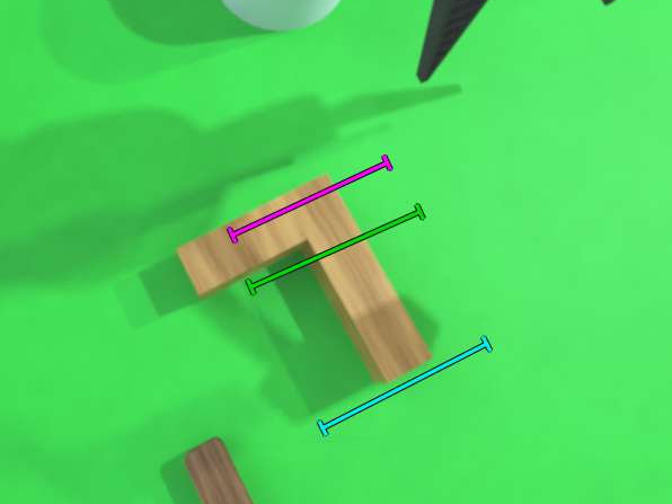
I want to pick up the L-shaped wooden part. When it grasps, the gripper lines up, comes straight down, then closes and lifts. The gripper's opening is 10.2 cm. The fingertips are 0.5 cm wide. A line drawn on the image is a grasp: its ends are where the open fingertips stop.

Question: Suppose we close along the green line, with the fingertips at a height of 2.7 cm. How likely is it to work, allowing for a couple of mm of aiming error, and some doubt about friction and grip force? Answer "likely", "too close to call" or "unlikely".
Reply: likely
